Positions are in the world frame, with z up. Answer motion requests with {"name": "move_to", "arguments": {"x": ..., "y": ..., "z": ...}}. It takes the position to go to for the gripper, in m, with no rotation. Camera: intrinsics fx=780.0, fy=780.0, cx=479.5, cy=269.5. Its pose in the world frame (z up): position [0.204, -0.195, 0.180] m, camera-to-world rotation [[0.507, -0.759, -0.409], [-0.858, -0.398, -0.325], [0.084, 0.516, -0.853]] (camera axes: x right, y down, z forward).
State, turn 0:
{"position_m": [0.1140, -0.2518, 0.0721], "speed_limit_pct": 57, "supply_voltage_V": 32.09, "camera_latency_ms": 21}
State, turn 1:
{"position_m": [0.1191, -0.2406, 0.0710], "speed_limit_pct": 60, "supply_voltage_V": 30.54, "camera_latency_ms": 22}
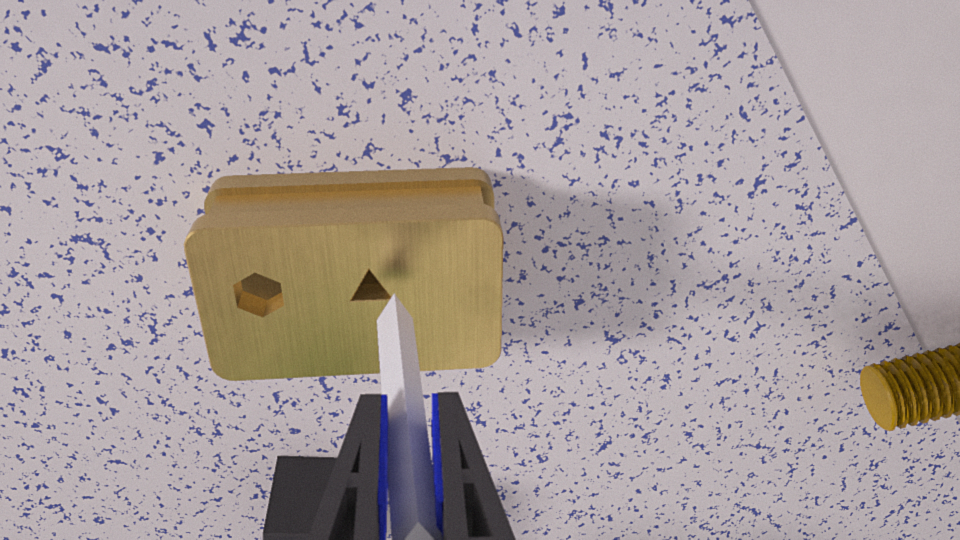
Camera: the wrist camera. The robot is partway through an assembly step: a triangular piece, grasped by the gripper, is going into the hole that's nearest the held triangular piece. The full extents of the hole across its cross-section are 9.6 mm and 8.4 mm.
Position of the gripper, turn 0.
[0.1140, -0.2518, 0.0721]
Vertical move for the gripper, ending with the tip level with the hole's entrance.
{"name": "move_to", "arguments": {"x": 0.1191, "y": -0.2406, "z": 0.0617}}
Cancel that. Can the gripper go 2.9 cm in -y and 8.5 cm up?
{"name": "move_to", "arguments": {"x": 0.1191, "y": -0.2696, "z": 0.1560}}
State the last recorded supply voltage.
30.54 V
